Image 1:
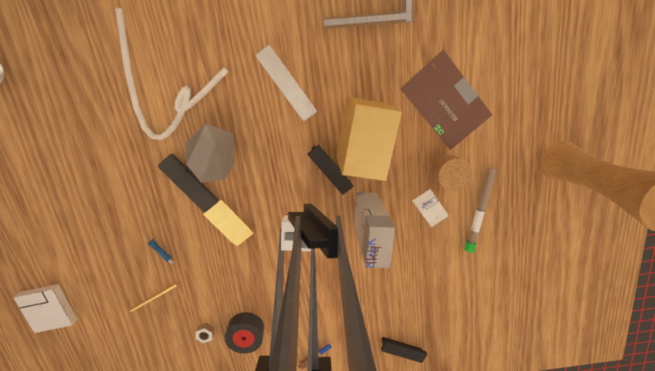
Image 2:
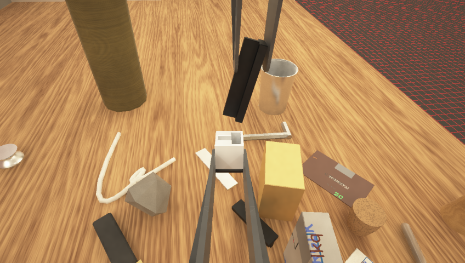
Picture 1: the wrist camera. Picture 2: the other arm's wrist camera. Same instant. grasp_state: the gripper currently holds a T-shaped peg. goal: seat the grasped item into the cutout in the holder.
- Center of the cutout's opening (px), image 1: (296, 236)
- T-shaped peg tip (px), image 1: (299, 215)
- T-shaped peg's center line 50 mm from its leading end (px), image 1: (320, 239)
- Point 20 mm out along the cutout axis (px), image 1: (294, 244)
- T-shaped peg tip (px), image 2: (232, 116)
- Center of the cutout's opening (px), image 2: (229, 137)
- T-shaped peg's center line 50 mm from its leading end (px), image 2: (252, 51)
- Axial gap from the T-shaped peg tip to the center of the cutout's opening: 9.2 mm
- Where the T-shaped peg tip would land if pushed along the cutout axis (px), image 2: (232, 126)
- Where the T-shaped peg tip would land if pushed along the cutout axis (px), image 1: (300, 212)

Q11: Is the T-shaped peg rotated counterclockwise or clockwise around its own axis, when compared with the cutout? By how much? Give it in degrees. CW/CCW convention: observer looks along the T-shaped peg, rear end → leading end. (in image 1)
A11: Clockwise, 1.3°

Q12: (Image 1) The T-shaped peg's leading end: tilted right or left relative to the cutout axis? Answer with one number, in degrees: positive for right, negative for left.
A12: -14.7

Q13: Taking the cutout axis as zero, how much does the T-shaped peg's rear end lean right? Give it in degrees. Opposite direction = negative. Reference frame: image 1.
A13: 14.7

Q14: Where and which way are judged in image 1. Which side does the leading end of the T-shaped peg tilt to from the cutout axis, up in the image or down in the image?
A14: Up

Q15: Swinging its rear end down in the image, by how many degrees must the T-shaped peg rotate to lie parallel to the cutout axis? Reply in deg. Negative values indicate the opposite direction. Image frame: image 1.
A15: -3.2

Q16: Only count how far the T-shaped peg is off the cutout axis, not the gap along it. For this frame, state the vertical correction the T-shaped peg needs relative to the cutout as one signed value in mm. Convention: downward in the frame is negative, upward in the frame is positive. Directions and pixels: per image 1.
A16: -16.1 mm

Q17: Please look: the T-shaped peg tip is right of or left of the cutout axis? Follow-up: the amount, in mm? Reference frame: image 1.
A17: Right, 2.8 mm

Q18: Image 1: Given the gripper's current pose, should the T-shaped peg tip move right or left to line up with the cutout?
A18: Left

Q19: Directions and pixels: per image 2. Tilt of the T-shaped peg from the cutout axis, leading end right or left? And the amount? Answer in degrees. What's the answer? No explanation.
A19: Left, 14.8°

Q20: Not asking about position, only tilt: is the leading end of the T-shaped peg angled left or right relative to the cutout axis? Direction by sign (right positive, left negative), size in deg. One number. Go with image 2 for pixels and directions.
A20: -14.8

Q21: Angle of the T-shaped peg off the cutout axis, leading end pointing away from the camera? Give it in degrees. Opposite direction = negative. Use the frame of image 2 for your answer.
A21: 2.8
